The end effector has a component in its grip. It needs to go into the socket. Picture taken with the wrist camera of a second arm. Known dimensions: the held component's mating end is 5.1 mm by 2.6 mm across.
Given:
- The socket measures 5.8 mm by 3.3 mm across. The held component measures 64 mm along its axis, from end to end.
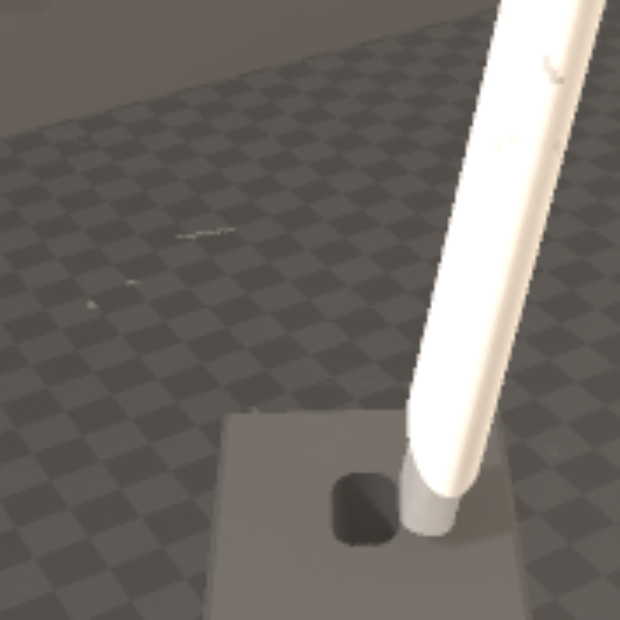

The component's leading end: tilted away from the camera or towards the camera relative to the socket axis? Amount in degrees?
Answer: 0 degrees

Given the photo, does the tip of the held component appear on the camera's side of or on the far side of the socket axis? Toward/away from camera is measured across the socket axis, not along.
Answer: Camera's side

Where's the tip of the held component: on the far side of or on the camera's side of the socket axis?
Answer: Camera's side

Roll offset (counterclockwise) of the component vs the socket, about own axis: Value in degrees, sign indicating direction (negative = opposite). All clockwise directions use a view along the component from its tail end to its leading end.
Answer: -2

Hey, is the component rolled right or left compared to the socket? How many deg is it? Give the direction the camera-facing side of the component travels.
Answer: 2 degrees left

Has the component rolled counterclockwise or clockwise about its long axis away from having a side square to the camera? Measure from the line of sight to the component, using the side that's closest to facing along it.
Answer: Counterclockwise

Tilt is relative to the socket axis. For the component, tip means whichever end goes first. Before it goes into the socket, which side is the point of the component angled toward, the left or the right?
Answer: It's angled toward the left.

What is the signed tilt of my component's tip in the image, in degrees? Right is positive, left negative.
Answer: -11°

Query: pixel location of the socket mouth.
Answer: (365, 508)

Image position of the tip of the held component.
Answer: (425, 503)

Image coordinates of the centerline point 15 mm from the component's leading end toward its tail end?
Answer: (491, 239)

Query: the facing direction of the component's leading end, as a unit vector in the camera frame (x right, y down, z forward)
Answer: [-0.21, 0.82, 0.53]

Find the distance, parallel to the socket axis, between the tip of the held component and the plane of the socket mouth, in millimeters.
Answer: 1.0 mm

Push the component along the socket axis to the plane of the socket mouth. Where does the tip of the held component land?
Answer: (425, 519)

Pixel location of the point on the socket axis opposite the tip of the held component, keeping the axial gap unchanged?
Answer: (364, 491)
